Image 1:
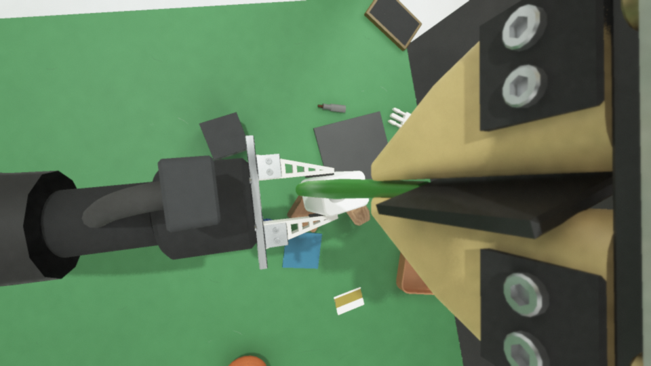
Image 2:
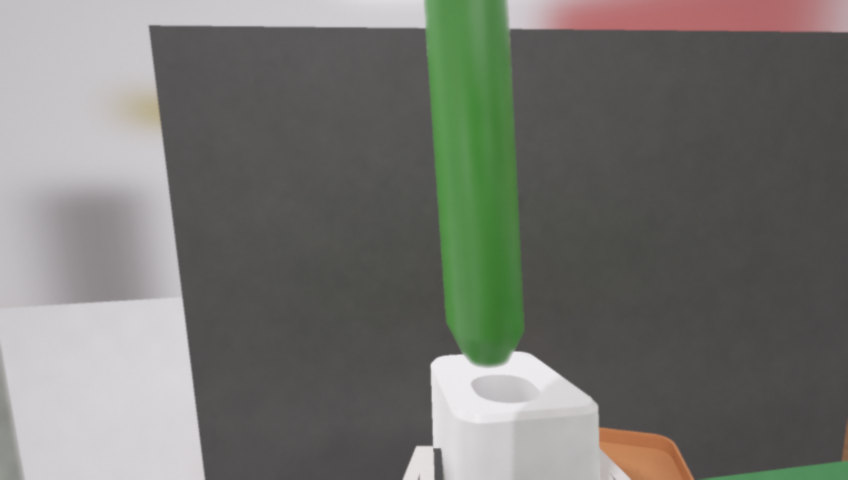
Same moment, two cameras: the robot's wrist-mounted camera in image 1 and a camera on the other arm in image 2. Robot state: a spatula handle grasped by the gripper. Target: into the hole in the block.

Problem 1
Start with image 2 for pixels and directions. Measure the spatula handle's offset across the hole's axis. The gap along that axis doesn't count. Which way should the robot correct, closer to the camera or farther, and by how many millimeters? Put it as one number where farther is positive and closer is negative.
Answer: +34 mm

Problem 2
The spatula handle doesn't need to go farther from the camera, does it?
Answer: Yes, it does.

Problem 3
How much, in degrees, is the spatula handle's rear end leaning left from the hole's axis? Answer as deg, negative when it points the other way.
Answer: 1

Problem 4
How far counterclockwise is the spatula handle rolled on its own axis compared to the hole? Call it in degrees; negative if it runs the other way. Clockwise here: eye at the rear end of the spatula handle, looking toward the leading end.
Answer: 6

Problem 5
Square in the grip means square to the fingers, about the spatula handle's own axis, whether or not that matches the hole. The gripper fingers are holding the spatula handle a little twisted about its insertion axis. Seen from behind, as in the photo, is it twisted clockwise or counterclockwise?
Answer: Counterclockwise

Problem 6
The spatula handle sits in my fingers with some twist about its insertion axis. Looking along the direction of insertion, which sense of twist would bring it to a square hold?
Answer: Clockwise

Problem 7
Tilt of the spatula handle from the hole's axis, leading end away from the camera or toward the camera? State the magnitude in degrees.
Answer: 7° away

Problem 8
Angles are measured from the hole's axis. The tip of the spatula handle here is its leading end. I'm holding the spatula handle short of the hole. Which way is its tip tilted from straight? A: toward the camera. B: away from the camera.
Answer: B
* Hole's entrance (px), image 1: [337, 193]
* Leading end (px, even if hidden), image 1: [302, 188]
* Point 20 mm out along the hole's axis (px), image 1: [352, 195]
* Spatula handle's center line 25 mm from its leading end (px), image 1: [314, 188]
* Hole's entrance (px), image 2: [504, 387]
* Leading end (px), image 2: [485, 356]
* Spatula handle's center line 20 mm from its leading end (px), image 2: [475, 193]
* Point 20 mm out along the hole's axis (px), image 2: [501, 288]
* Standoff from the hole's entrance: 16 mm
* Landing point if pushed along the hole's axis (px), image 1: [293, 187]

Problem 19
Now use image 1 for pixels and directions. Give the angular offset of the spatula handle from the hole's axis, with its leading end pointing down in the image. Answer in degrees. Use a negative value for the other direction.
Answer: 1
